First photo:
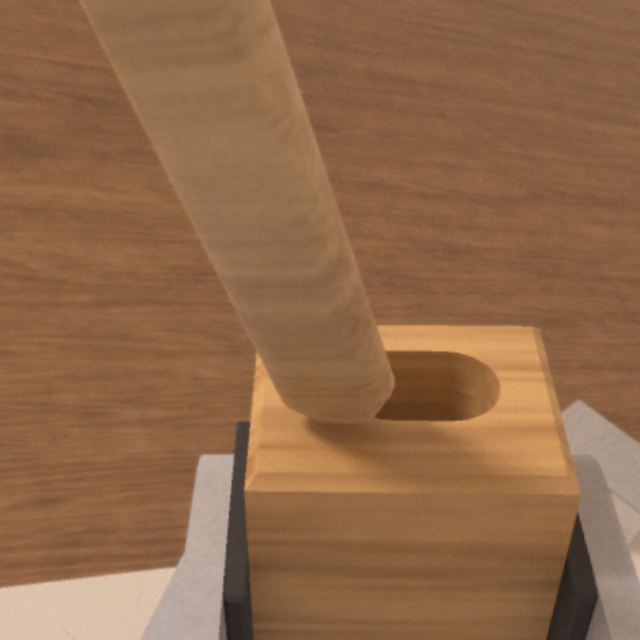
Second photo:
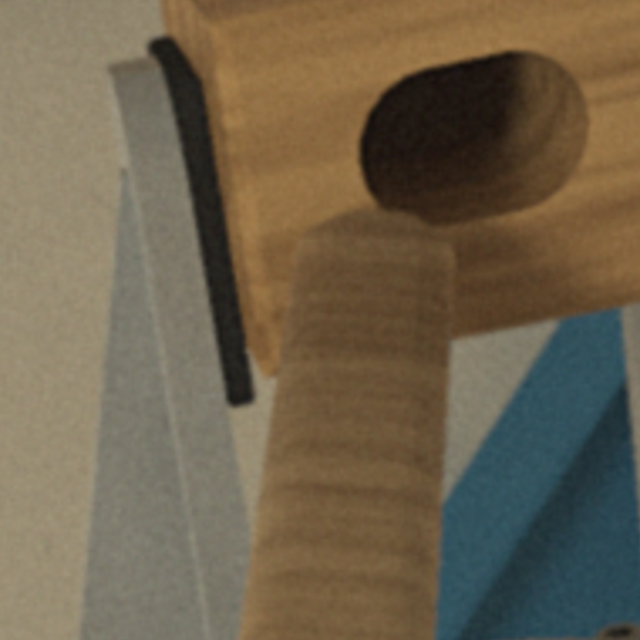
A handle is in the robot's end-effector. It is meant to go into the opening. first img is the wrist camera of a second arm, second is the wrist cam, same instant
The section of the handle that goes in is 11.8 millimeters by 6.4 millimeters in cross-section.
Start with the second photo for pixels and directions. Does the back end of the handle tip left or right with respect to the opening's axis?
Left
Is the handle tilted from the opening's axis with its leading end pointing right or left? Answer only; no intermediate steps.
Right
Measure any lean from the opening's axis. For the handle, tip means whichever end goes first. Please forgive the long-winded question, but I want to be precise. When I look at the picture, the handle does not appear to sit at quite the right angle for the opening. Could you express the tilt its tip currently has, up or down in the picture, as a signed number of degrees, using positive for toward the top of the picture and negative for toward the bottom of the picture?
+17.8°
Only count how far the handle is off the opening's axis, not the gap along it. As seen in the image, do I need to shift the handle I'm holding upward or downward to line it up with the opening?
upward
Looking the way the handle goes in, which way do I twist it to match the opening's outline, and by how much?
Counterclockwise, 11.6°
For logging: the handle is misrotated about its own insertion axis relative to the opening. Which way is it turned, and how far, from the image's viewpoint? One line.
clockwise 11.6 degrees
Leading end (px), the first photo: (344, 407)
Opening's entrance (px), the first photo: (420, 384)
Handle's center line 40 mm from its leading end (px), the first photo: (218, 102)
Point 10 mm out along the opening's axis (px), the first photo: (427, 307)
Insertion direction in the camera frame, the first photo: [0.00, 0.75, 0.66]
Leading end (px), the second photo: (377, 234)
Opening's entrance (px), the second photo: (473, 140)
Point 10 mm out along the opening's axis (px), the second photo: (502, 164)
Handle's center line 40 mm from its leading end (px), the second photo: (345, 552)
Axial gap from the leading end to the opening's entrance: 1 mm
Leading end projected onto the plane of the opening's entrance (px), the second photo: (374, 231)
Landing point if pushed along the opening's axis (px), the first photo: (344, 415)
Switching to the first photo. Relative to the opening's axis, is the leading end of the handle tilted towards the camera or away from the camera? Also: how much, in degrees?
Away, 16.8°
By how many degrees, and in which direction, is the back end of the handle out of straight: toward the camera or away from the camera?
16.8°, toward the camera
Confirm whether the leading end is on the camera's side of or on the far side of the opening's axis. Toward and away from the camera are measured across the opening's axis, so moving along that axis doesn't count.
Camera's side
